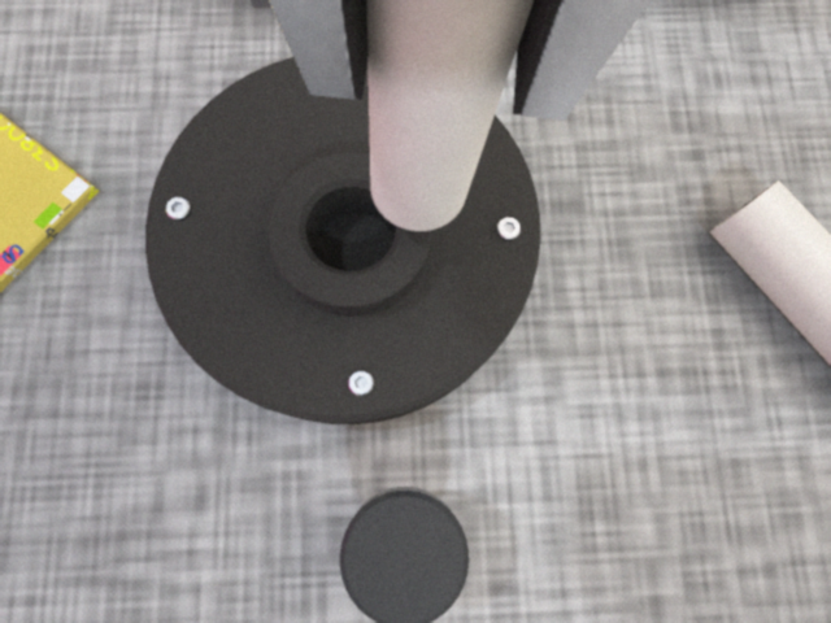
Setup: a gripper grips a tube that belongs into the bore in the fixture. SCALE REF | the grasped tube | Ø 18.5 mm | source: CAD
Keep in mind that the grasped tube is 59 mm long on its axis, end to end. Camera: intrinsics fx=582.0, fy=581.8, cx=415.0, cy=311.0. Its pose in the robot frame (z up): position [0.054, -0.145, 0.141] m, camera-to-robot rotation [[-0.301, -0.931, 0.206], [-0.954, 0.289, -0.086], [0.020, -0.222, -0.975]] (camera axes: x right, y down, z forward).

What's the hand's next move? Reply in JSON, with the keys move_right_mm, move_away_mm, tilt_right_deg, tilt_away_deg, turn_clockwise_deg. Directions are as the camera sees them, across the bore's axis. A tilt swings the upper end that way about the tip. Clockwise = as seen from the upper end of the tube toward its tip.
{"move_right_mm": -14.3, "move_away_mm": -2.8, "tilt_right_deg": -3, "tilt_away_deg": -1, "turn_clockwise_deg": 0}
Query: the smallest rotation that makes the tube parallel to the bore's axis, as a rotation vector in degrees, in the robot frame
[-3, -1, 0]
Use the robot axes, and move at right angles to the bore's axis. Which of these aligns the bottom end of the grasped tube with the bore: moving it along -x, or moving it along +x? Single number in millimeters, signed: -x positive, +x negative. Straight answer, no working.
-0.3
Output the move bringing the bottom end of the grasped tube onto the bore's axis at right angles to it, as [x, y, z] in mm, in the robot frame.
[0.3, 14.5, 0.0]
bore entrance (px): (350, 226)
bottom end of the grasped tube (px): (419, 185)
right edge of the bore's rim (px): (395, 222)
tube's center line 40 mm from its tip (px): (441, 40)
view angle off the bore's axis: 22°
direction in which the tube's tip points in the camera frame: [-0.06, 0.25, 0.97]
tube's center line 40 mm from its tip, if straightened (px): (427, 46)
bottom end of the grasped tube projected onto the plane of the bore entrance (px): (417, 207)
